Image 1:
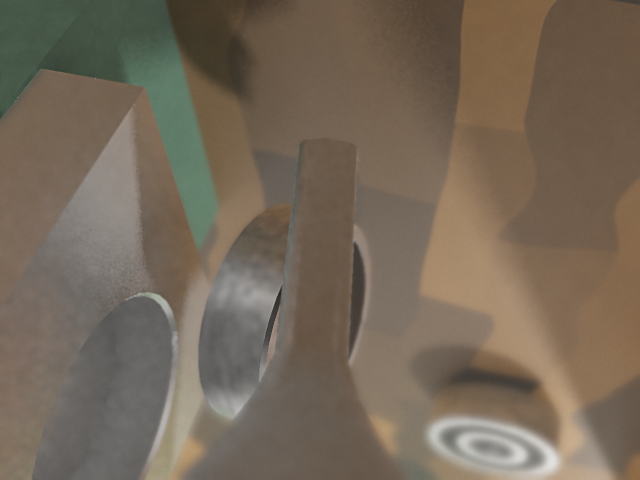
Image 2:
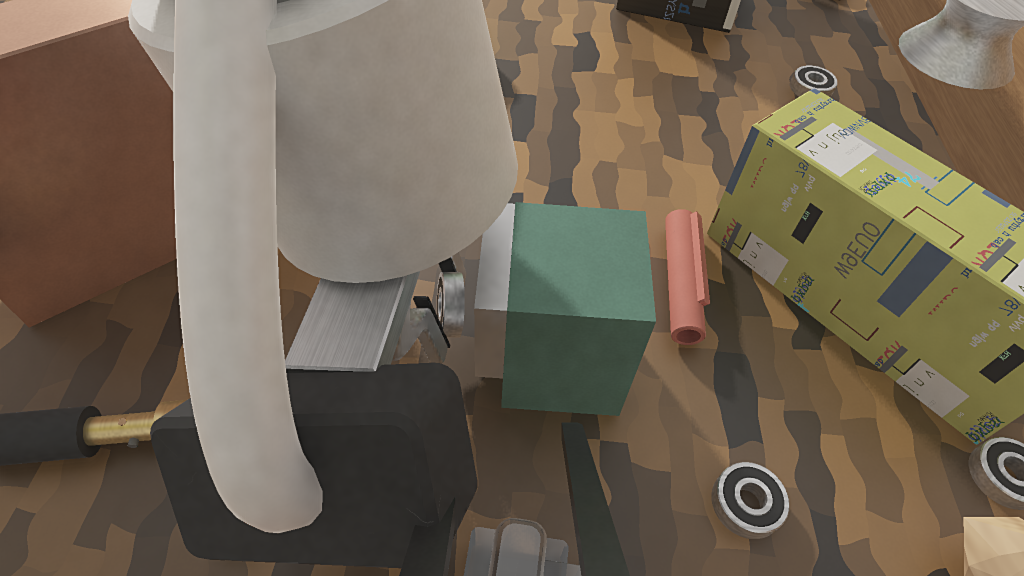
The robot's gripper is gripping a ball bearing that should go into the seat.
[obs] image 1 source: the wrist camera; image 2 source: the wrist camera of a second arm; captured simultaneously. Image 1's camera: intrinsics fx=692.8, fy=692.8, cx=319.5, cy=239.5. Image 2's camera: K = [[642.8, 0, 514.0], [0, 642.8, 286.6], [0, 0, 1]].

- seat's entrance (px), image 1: (116, 424)
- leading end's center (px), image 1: (265, 311)
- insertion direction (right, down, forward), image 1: [-0.96, -0.21, 0.21]
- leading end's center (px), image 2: (459, 304)
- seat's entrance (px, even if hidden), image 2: (481, 286)
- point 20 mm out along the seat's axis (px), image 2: (408, 281)
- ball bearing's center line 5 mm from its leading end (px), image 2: (442, 304)
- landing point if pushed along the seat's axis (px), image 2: (481, 306)
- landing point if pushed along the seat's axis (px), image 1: (196, 294)
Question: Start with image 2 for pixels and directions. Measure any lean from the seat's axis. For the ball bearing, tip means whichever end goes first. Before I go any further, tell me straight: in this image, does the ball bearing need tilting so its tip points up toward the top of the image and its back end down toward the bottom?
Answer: No
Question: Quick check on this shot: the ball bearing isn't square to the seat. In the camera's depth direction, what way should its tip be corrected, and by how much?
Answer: Toward the camera, 13°
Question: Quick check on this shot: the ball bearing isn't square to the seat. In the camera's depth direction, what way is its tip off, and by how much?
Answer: Away from the camera, 13°
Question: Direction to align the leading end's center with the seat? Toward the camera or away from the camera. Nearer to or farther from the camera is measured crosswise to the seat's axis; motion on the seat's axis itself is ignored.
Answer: toward
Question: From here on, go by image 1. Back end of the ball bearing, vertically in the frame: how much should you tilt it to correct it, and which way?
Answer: 4°, up
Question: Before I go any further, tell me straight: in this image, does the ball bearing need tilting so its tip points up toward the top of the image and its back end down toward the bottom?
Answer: No
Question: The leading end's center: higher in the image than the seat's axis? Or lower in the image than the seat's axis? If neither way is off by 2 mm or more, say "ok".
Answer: higher
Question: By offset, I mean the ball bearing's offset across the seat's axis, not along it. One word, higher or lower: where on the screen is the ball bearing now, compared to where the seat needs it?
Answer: higher
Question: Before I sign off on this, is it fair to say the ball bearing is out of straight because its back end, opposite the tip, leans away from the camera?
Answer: No
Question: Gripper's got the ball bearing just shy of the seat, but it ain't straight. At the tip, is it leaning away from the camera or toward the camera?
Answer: Away
